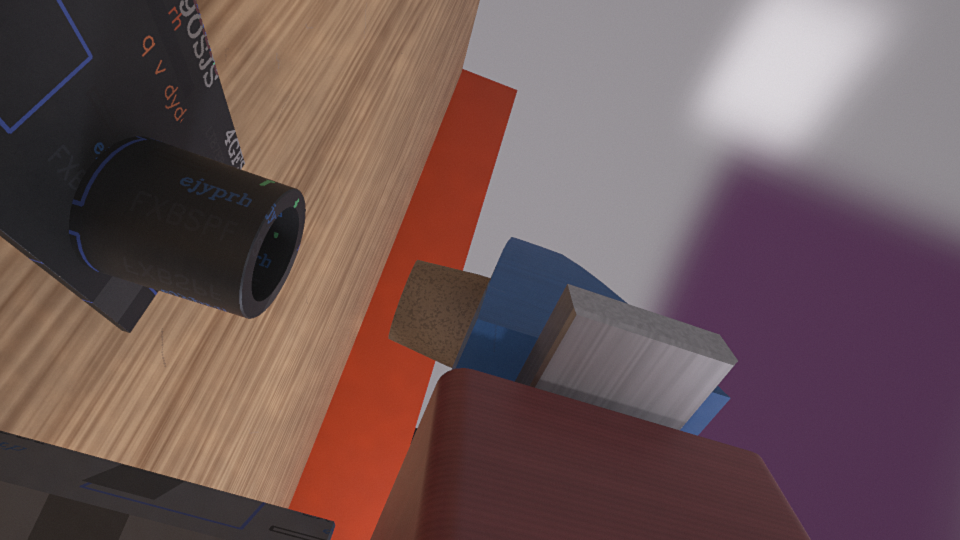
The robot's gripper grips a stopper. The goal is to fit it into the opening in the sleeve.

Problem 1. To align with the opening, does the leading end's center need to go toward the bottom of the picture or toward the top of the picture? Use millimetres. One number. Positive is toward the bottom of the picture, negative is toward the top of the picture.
-0.9
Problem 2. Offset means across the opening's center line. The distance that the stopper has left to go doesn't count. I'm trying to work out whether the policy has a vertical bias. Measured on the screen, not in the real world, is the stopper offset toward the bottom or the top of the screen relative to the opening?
Bottom
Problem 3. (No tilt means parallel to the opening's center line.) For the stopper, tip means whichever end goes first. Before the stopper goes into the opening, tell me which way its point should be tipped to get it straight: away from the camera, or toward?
Toward
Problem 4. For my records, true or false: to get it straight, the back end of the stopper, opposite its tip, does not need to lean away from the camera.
False
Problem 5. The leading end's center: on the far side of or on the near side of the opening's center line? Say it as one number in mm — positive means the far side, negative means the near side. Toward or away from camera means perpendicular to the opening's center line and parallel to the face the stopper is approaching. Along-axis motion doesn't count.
-0.9
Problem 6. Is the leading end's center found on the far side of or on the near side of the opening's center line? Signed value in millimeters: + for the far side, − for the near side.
-0.9
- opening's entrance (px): (277, 254)
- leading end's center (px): (403, 299)
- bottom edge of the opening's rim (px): (258, 301)
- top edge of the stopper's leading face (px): (417, 260)
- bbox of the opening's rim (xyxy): [251, 206, 298, 301]
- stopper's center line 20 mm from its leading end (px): (467, 321)
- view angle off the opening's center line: 73°
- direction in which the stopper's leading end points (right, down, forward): [-0.94, -0.34, -0.06]
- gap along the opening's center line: 38.4 mm
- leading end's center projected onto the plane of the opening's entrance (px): (275, 256)
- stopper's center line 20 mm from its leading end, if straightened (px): (467, 320)
